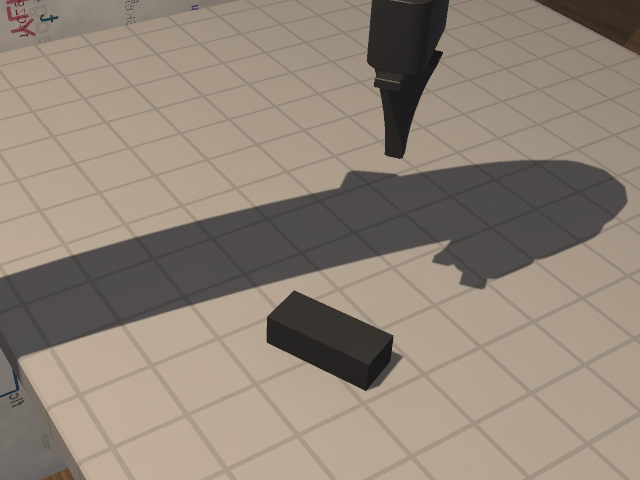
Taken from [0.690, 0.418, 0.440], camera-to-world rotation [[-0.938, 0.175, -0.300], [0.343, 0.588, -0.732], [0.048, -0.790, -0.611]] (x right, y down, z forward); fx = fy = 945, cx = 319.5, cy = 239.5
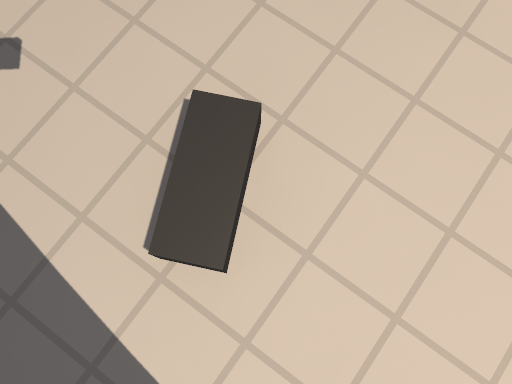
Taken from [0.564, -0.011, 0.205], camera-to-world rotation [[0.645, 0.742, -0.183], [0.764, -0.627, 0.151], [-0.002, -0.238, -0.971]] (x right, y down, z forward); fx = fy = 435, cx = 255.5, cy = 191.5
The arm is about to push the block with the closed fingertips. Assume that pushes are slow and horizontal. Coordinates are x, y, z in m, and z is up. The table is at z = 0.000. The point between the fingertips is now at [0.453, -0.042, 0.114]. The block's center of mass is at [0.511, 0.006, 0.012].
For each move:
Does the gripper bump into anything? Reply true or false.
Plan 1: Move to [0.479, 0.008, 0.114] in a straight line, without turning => false
